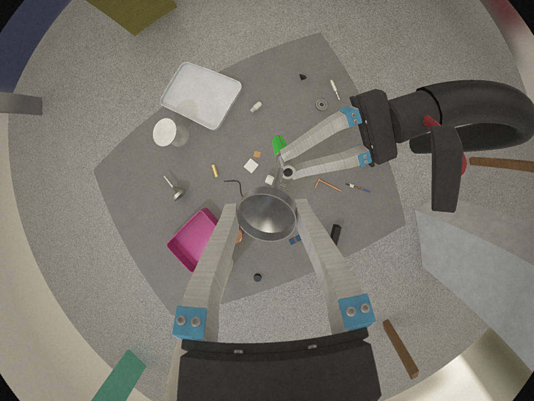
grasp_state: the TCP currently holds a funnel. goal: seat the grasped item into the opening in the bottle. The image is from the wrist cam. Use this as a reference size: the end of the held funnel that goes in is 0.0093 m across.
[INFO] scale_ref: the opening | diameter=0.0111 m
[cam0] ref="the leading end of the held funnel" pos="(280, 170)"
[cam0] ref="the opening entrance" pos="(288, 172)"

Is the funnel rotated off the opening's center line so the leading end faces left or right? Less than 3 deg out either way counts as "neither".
Right
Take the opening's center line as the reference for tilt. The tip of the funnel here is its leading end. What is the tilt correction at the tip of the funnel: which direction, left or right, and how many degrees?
Left, 13°
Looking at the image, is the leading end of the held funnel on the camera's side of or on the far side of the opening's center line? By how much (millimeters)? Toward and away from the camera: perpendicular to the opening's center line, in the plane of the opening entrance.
6.6 mm to the camera's side
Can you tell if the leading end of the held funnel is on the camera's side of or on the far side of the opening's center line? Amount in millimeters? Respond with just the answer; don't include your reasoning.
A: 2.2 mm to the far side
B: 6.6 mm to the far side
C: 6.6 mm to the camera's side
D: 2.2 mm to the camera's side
C
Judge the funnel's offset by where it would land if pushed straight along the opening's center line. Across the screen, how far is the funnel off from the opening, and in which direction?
7.7 mm to the left
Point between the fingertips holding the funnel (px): (266, 210)
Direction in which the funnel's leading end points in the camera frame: [0.19, -0.58, 0.79]
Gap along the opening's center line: 3.1 mm
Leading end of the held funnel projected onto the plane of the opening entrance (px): (280, 169)
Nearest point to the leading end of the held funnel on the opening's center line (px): (288, 173)
